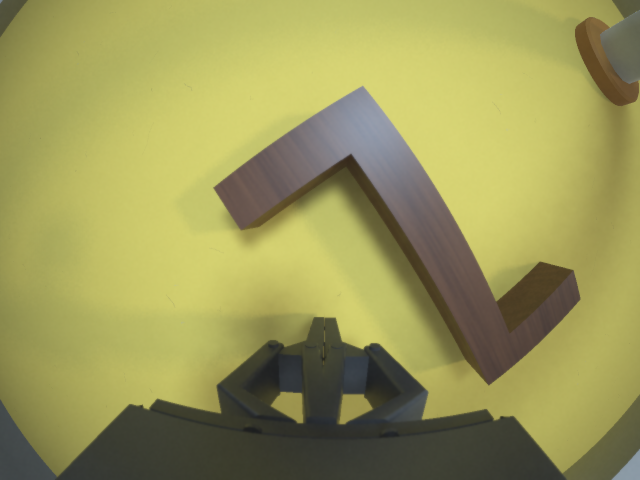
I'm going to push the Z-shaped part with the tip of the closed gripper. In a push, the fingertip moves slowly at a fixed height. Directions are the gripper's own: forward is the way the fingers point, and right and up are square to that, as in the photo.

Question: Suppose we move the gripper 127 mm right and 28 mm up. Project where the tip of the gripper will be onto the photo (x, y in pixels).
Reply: (528, 281)

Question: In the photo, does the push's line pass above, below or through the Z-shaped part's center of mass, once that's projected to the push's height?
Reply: Below it

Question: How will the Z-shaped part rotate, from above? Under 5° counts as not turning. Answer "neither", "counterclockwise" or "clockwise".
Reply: counterclockwise

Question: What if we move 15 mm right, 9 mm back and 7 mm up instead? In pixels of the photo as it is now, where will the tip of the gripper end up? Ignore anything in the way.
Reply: (355, 328)

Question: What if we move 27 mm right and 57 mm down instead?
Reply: (364, 412)
